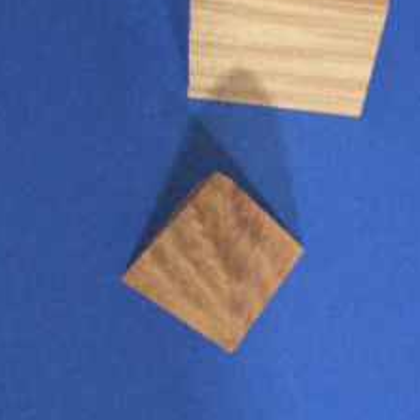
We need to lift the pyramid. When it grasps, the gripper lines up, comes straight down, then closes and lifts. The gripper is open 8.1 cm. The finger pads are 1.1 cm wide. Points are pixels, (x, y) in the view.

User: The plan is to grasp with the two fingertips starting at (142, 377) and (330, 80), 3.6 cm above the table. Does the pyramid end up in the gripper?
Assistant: No
